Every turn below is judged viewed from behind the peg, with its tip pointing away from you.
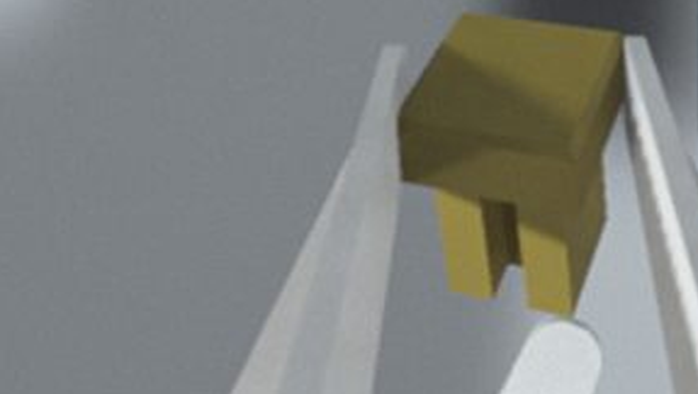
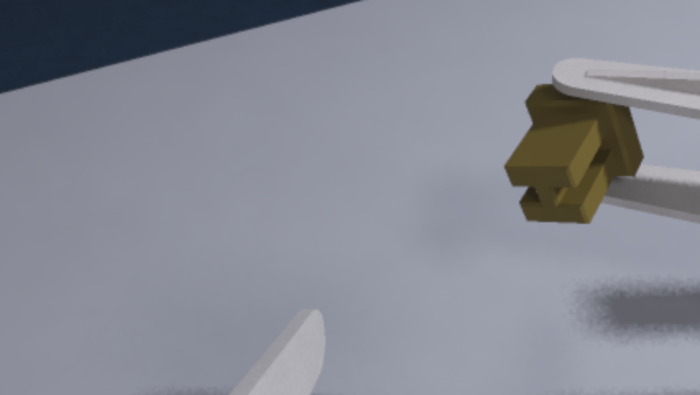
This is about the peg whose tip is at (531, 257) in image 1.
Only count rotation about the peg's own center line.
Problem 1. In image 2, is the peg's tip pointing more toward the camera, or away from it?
toward
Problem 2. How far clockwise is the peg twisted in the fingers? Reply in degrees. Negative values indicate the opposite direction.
20
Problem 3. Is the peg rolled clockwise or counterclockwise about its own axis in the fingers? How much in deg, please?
clockwise, 20°
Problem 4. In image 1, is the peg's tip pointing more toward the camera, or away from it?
away
